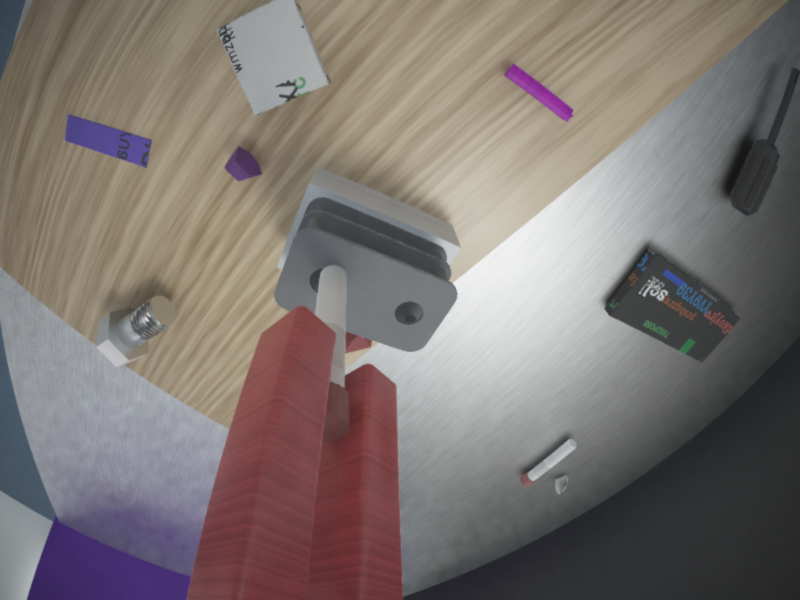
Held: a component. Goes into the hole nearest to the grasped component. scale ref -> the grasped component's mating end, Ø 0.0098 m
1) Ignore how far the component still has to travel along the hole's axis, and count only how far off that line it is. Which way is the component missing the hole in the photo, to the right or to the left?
It's missing it to the right.
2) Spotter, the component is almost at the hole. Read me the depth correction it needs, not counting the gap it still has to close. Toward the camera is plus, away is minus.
-4 mm
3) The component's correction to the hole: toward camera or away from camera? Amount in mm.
Away from camera, 4 mm.
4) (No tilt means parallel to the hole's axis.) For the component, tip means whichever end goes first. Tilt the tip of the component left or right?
Right
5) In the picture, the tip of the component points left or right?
left
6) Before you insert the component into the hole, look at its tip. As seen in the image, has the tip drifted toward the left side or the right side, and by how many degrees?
The left side, 3 degrees
